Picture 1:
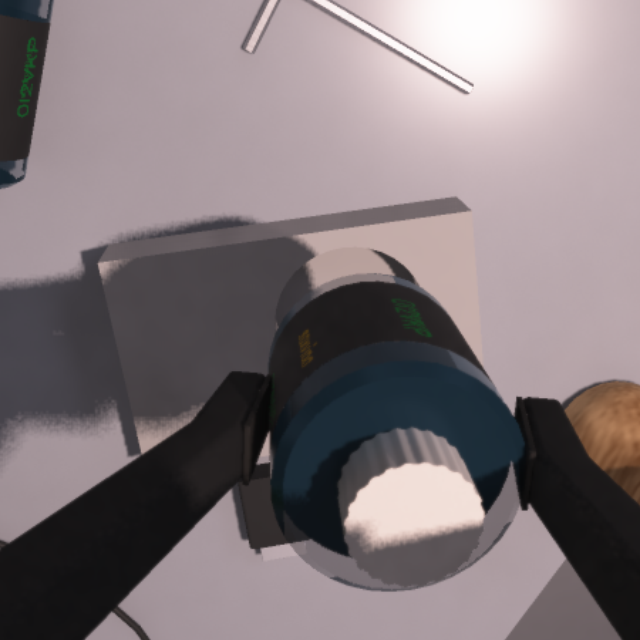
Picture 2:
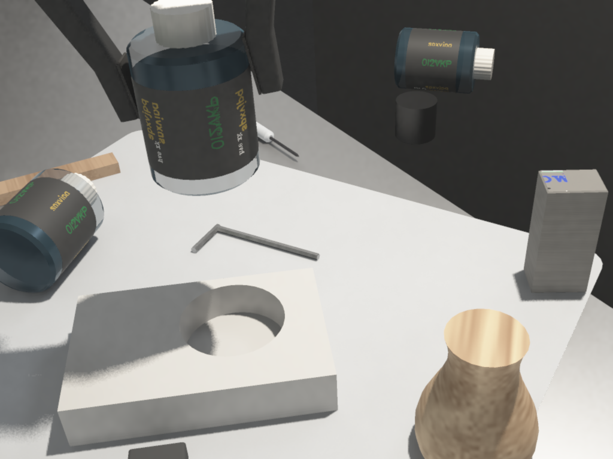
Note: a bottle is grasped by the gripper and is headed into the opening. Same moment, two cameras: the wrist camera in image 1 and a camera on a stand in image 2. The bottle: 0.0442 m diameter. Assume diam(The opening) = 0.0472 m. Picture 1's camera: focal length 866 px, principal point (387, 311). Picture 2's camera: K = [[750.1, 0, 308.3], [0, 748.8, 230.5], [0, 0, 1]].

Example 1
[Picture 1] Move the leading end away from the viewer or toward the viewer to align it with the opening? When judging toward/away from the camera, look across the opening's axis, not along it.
away
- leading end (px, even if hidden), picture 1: (365, 363)
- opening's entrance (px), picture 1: (351, 320)
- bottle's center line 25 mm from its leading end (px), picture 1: (379, 409)
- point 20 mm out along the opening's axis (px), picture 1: (359, 344)
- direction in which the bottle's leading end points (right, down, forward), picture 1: [-0.14, -0.31, 0.94]
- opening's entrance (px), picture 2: (232, 318)
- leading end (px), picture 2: (206, 169)
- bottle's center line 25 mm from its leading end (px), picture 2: (197, 114)
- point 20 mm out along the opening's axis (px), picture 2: (227, 284)
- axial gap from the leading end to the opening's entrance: 69.0 mm
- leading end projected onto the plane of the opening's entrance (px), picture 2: (225, 298)
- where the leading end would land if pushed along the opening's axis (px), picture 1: (338, 276)
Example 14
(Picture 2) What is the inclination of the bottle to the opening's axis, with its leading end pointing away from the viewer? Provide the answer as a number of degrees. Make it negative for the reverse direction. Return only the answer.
-1
